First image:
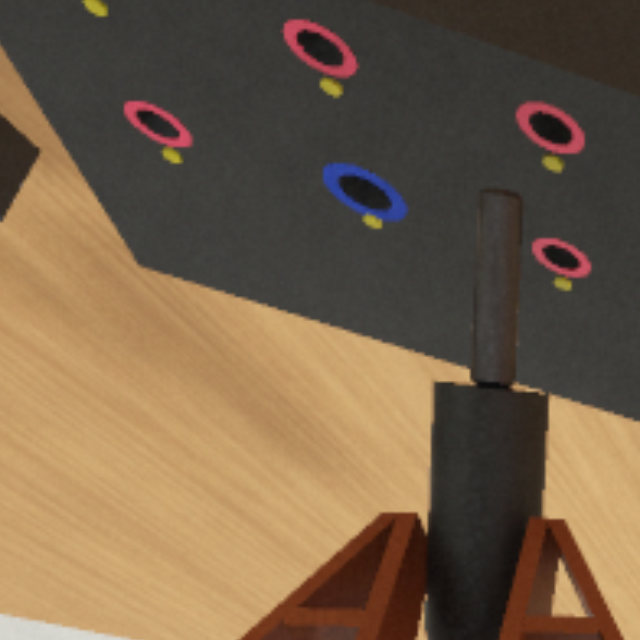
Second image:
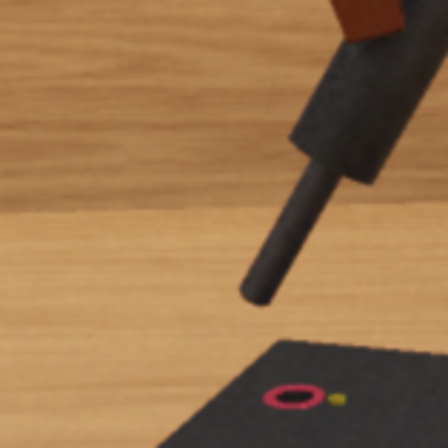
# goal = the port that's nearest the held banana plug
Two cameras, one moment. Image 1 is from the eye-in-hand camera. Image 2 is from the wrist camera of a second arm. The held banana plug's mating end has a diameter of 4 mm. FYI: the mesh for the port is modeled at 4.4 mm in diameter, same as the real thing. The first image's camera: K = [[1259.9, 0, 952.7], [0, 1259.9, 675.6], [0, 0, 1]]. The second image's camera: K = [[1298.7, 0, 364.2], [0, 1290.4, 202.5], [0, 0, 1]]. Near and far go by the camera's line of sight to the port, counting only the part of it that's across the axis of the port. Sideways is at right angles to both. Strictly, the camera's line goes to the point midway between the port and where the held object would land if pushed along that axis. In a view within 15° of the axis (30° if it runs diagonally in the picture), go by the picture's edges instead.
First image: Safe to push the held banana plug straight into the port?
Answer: No. Swing the held banana plug's rear end 18° left and 25° towards the camera, pivoting on its tip. Move the held banana plug 2 mm right and 4 mm away from the camera. Then slide it straight in.
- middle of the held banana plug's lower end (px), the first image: [501, 190]
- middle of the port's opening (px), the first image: [550, 128]
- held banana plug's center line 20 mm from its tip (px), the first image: [491, 409]
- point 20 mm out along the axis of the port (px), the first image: [484, 295]
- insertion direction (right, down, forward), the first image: [0.21, -0.92, 0.32]
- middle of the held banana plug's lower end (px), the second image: [251, 300]
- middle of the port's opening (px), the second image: [294, 396]
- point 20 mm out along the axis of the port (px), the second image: [286, 224]
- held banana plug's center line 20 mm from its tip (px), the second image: [340, 144]
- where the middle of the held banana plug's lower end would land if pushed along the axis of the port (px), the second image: [257, 395]
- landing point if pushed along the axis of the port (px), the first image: [539, 96]
